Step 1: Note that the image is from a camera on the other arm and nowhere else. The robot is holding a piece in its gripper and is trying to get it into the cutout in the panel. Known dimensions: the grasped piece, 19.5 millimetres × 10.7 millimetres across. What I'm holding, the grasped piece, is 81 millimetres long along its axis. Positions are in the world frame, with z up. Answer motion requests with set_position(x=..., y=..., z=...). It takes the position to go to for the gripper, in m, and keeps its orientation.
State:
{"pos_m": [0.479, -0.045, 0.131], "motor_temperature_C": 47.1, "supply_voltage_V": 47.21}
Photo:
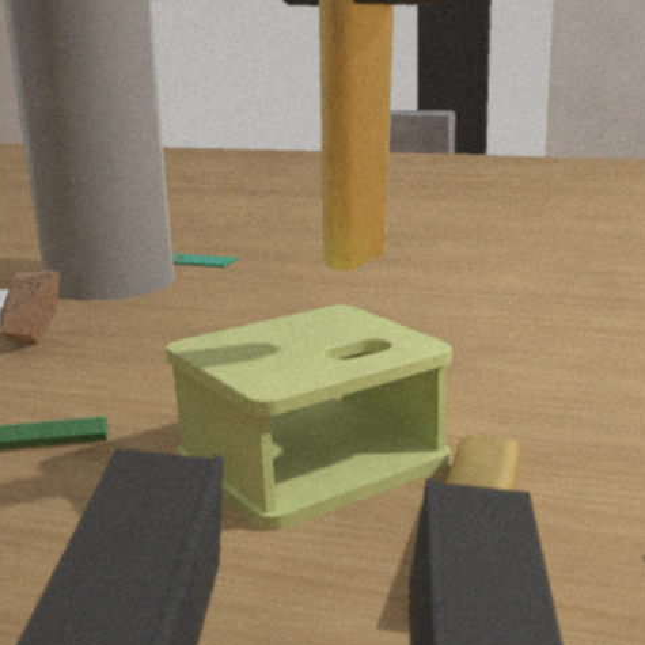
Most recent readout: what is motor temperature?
47.1 C
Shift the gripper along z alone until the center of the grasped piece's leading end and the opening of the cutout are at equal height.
set_position(x=0.479, y=-0.045, z=0.103)
